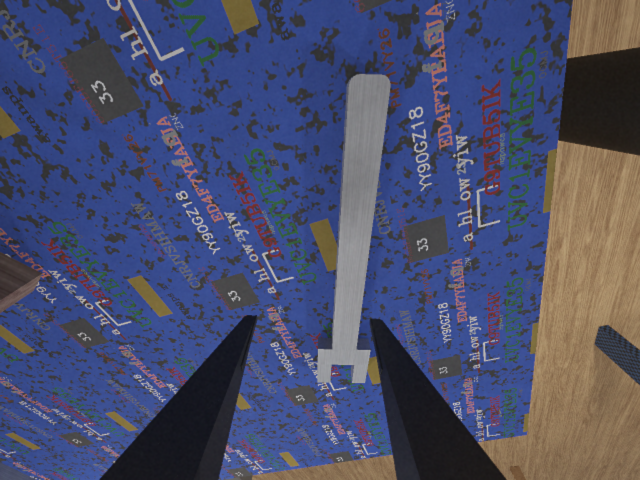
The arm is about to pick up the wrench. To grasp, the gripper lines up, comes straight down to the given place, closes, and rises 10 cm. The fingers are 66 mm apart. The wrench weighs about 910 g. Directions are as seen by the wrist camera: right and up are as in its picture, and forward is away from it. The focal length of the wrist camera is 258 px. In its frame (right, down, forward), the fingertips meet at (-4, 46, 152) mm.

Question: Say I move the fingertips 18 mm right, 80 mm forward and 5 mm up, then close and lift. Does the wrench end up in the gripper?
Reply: Yes.
